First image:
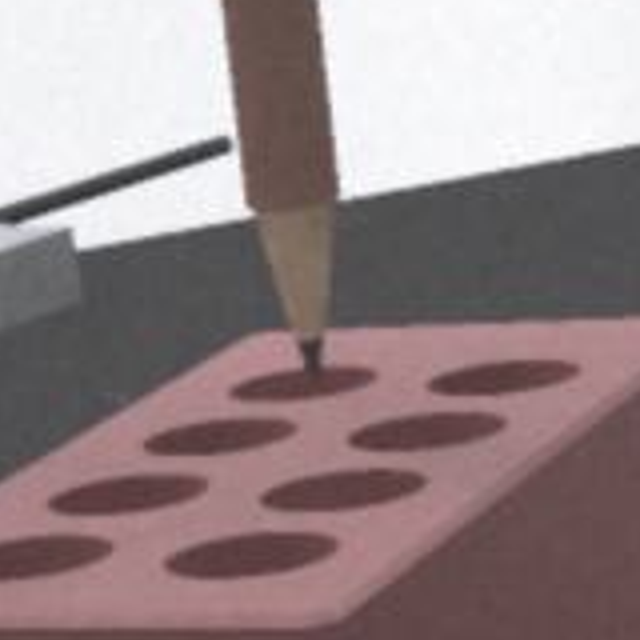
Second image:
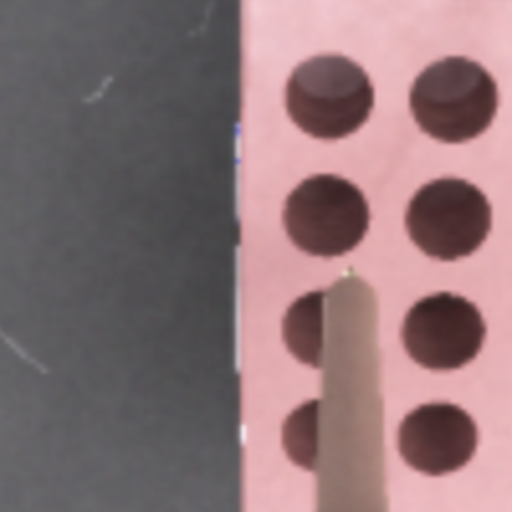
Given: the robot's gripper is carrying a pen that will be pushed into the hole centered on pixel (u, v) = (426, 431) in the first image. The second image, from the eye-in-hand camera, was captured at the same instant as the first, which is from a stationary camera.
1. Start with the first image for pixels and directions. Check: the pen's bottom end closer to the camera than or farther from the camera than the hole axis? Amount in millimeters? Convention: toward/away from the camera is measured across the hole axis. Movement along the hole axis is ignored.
closer, 10.1 mm
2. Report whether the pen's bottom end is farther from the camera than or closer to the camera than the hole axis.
closer
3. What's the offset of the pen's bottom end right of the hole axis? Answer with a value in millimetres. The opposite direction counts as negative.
-8.2
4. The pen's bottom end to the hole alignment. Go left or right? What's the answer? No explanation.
right
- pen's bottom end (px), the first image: (314, 382)
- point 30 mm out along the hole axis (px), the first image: (387, 48)
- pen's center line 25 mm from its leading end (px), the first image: (275, 53)
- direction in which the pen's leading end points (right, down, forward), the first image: [0.14, 0.92, 0.37]
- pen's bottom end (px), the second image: (350, 268)
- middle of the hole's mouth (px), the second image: (323, 329)
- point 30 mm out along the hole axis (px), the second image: (320, 416)
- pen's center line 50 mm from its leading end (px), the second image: (350, 409)
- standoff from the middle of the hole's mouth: 7.1 mm
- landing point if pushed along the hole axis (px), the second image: (350, 251)
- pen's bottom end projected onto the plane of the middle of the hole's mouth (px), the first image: (324, 472)
